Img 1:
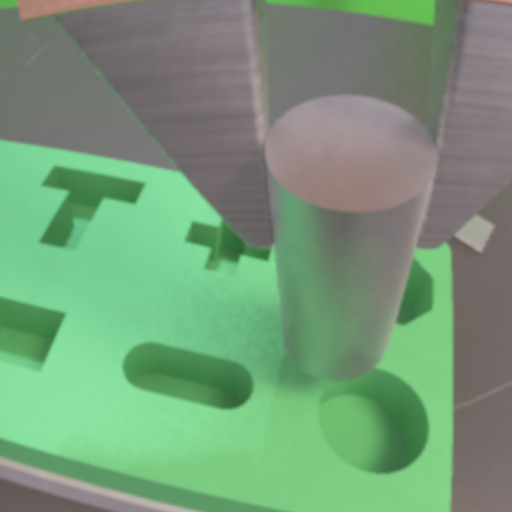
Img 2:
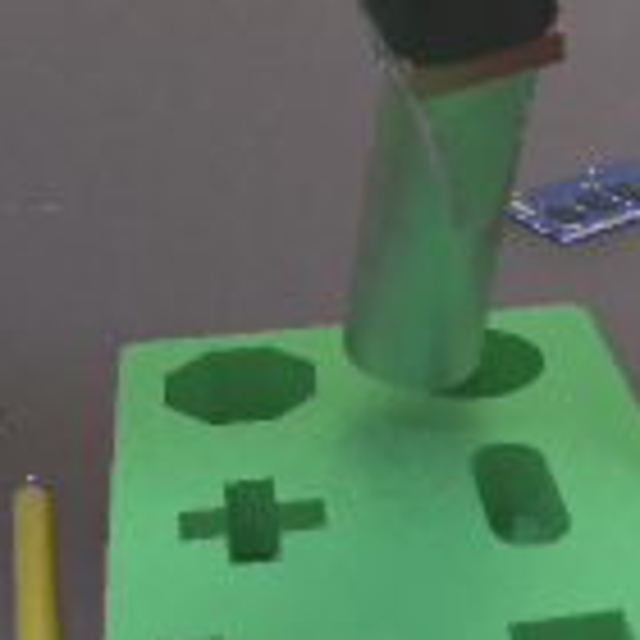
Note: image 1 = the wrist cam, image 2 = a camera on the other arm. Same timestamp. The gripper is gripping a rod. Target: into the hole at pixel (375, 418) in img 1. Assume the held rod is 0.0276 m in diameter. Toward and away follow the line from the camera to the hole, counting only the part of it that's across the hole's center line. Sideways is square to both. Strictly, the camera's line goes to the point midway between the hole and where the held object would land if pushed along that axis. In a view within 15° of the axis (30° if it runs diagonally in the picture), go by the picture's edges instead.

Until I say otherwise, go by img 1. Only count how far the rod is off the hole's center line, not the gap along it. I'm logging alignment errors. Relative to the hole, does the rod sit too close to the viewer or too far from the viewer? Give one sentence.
It sits too far from the viewer.

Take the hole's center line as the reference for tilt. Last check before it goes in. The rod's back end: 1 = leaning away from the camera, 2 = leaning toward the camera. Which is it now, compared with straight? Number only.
2

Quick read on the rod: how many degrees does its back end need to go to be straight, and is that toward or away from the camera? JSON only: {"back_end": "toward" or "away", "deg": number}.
{"back_end": "away", "deg": 12}

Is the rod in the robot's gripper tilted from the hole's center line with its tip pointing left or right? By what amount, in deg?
Right, 8°

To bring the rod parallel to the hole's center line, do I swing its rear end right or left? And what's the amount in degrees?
Right, 8°
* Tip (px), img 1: (336, 331)
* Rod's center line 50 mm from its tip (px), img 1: (347, 201)
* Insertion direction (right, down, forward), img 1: [-0.22, 0.51, 0.83]
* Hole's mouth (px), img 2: (470, 362)
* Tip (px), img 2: (411, 345)
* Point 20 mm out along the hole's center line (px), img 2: (469, 278)
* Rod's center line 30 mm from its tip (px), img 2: (432, 221)
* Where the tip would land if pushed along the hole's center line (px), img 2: (413, 407)
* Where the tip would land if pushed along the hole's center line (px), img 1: (323, 359)

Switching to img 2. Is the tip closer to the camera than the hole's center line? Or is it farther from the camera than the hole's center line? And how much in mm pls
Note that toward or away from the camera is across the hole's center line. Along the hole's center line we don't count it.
Closer, 18 mm
